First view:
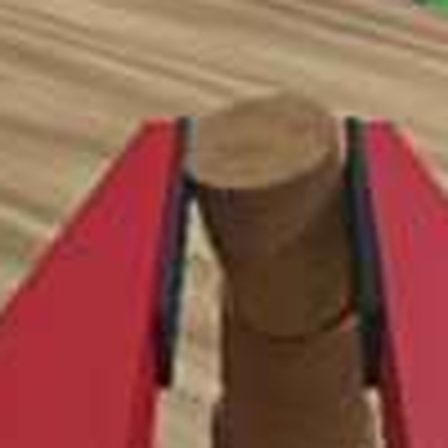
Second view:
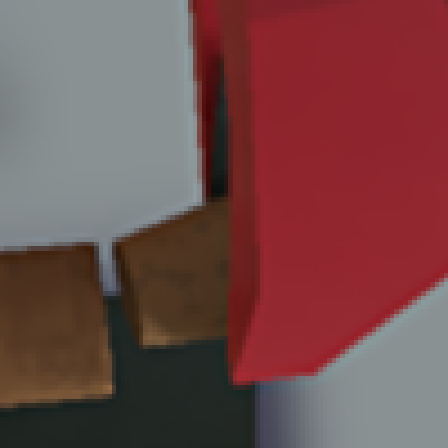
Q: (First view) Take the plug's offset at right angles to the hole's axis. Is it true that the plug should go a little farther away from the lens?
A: Yes
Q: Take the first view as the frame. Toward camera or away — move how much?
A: 6.4 mm away from the camera.
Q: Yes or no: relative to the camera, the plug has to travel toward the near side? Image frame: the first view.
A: No
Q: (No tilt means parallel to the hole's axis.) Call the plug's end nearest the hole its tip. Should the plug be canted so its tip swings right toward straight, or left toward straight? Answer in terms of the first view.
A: Left
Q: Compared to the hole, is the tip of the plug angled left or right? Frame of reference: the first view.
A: Right.
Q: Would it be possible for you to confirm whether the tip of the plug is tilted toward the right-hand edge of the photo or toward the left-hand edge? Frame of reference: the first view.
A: It is tilted toward the right-hand edge.
